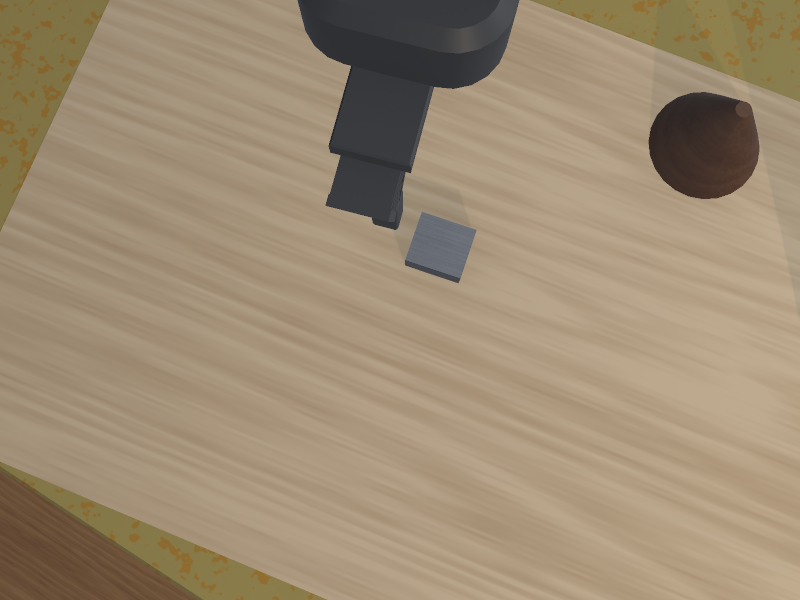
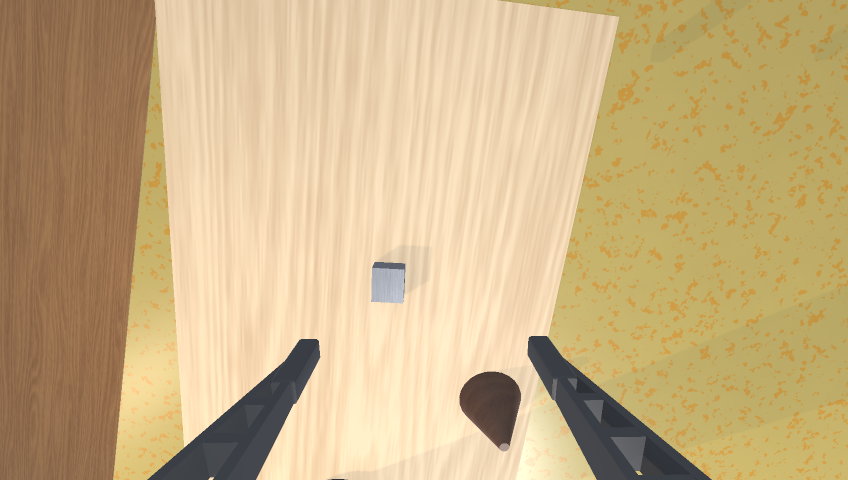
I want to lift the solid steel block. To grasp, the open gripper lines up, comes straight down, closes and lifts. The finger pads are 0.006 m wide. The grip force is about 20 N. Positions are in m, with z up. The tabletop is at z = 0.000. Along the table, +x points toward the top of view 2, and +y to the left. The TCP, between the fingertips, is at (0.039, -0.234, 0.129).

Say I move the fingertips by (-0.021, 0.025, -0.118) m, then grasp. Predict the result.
It's held firmly, and lifts cleanly.

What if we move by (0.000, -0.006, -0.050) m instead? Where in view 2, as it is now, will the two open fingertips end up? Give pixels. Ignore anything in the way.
(359, 297) and (509, 295)

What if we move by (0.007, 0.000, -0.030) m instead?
(338, 299) and (508, 297)

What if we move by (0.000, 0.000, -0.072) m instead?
(356, 282) and (489, 280)

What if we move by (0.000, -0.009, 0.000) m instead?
(342, 348) and (550, 345)

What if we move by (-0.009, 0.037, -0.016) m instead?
(249, 347) and (431, 345)

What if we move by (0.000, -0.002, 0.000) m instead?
(324, 348) and (532, 345)

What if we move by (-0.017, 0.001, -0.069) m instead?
(355, 310) and (488, 308)

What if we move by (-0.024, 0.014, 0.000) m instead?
(290, 401) and (489, 398)
